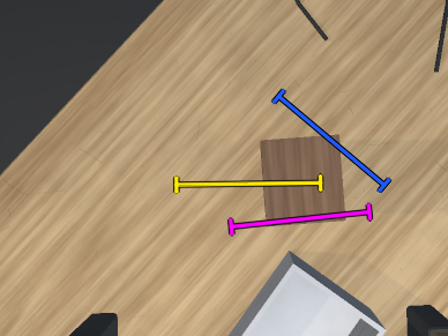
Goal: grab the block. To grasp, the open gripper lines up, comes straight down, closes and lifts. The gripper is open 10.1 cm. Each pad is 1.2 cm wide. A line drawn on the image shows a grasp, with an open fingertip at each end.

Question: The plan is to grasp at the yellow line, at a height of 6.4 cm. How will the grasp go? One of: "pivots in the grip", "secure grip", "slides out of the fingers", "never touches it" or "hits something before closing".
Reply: hits something before closing
